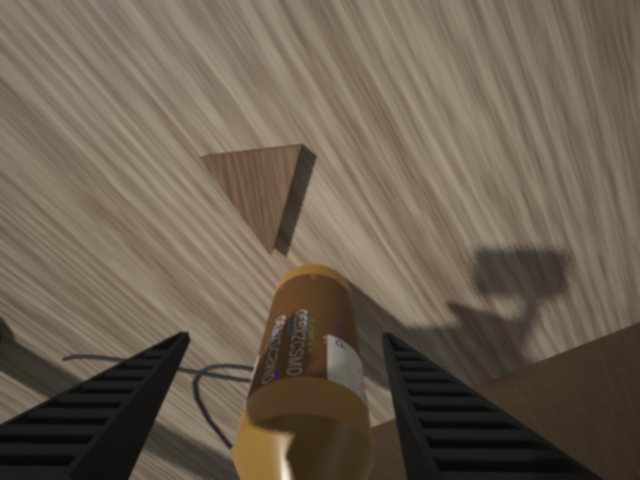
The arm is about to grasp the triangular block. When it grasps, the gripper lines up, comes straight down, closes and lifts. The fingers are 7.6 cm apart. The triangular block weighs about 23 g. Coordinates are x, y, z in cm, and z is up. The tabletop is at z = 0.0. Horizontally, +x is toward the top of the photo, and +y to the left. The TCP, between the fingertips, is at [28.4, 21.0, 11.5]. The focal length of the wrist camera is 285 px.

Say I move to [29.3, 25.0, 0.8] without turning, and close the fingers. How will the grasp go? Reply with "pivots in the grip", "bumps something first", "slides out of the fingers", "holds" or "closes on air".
holds

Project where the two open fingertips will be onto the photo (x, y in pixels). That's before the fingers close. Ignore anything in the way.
[196, 220] and [300, 219]

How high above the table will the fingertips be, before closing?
0.8 cm

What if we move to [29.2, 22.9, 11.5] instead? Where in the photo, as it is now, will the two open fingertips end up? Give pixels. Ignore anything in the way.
[136, 321] and [333, 321]

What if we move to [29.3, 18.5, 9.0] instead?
[262, 284] and [428, 284]
